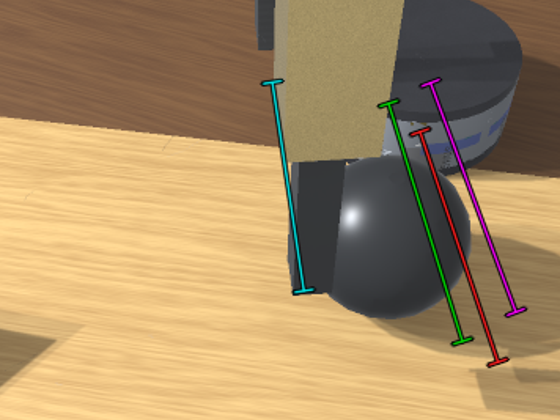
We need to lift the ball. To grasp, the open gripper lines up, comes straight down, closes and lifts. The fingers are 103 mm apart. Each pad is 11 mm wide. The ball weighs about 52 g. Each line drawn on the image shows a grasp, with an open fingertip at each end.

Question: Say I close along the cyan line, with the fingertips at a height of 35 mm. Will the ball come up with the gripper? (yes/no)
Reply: no
